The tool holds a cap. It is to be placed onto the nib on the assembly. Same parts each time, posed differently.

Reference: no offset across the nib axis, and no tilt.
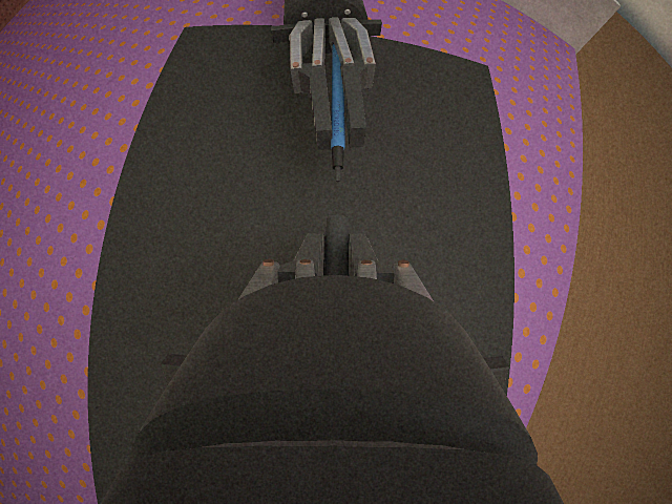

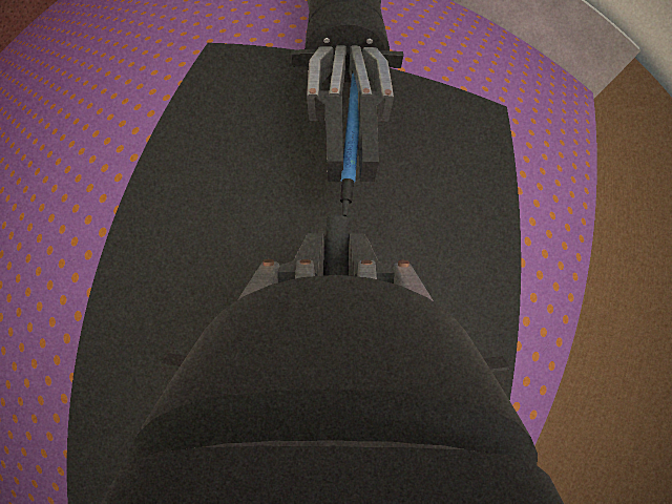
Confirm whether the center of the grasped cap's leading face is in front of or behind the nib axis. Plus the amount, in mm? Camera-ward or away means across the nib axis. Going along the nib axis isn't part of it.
0.2 mm behind
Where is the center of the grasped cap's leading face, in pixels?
x=337, y=218
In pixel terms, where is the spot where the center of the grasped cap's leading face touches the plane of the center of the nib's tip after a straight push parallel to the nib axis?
x=337, y=214
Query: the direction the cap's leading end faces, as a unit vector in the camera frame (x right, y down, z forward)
[0.01, -0.98, 0.21]

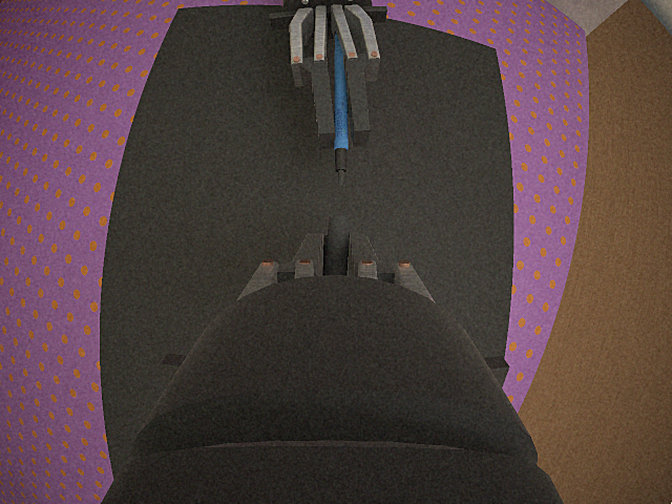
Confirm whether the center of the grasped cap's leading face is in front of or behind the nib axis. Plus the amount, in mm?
1.3 mm in front
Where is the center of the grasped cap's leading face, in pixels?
x=340, y=218
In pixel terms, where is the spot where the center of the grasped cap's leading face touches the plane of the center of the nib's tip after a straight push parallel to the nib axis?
x=340, y=184
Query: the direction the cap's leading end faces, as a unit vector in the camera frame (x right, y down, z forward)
[0.08, -0.96, 0.25]

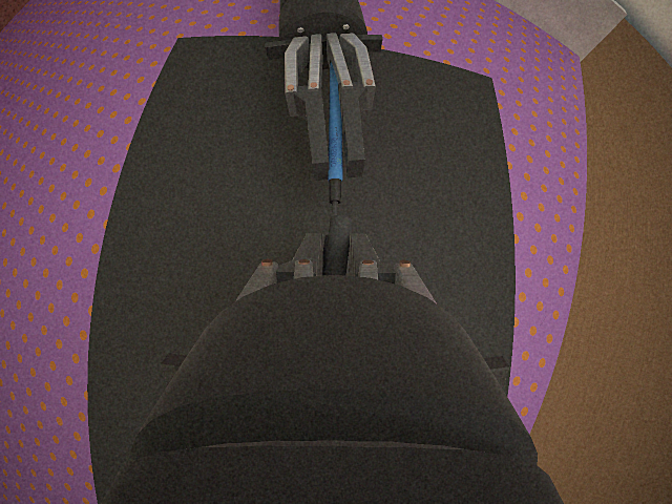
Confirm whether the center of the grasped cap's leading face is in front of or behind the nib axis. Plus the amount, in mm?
1.0 mm behind
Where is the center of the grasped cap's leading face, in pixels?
x=341, y=218
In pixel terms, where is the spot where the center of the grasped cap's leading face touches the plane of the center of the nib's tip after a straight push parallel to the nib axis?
x=341, y=217
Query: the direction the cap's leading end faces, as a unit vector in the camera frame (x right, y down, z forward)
[0.13, -0.97, 0.21]

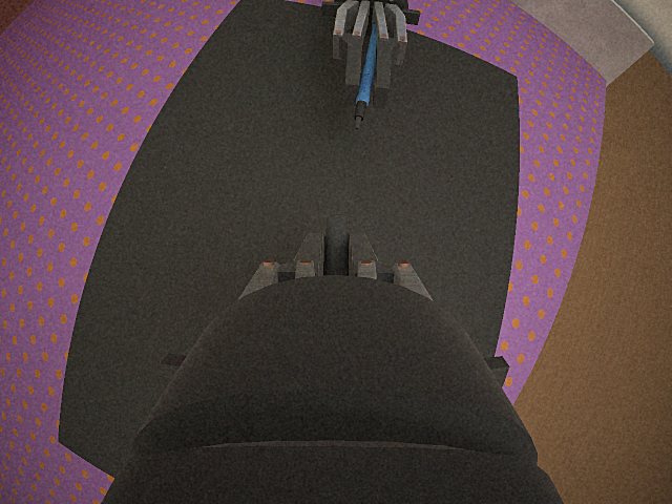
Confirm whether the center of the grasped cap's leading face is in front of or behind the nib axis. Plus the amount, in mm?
3.4 mm in front
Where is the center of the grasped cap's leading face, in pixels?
x=337, y=219
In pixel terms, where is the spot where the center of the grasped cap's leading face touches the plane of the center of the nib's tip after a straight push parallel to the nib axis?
x=356, y=125
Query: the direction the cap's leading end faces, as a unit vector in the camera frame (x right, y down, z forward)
[0.01, -0.95, 0.31]

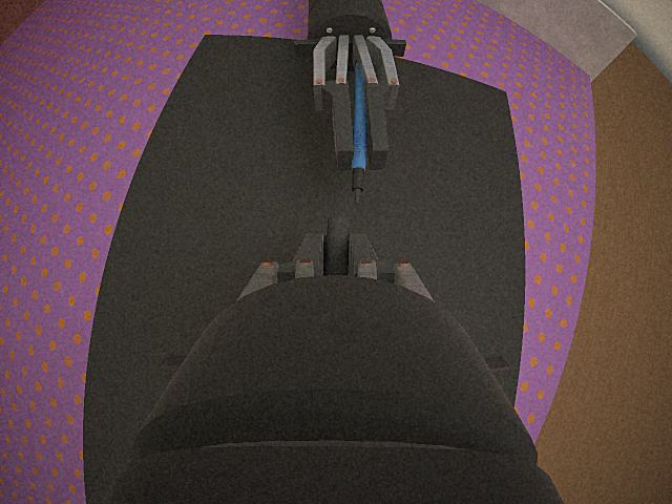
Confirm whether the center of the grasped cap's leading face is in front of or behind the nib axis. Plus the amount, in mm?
0.5 mm in front
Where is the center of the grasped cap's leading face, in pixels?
x=338, y=218
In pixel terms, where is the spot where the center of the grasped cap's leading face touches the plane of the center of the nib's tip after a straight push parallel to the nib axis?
x=339, y=202
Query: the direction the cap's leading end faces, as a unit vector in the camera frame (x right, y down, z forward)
[0.05, -0.98, 0.19]

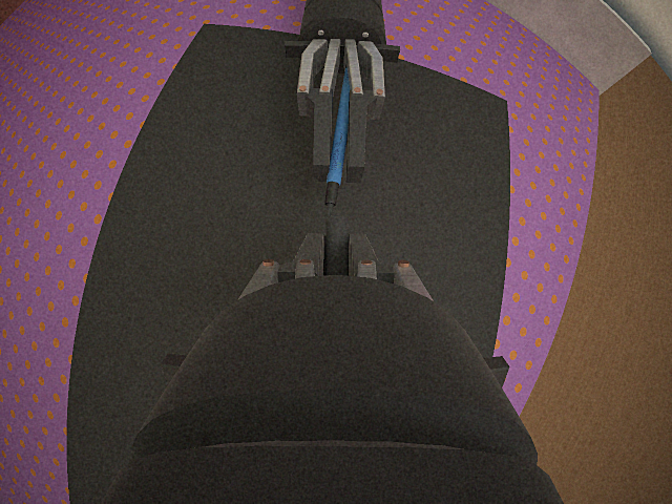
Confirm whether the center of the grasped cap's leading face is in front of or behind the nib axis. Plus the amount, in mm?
5.6 mm in front
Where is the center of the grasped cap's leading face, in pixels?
x=337, y=218
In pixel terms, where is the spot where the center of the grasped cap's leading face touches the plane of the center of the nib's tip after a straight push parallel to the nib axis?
x=337, y=217
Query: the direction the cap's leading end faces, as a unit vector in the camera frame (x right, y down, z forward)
[0.01, -0.98, 0.21]

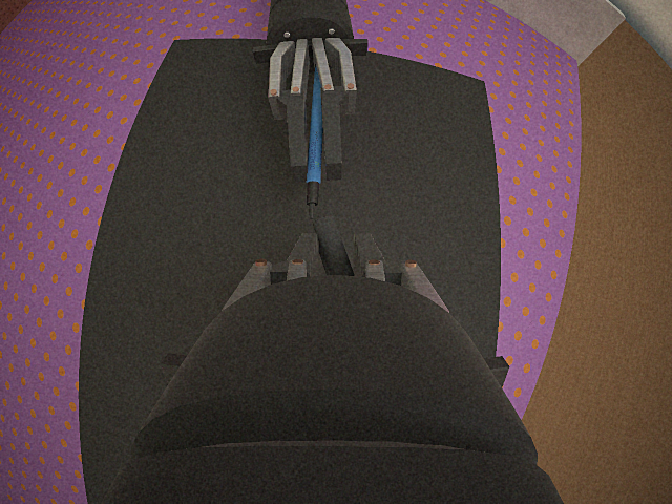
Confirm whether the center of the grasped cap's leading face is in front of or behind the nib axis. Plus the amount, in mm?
4.8 mm in front
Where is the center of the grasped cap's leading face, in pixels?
x=323, y=220
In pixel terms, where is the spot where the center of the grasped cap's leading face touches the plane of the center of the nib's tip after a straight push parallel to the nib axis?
x=323, y=216
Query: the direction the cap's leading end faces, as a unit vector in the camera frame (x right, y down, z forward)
[-0.32, -0.93, 0.18]
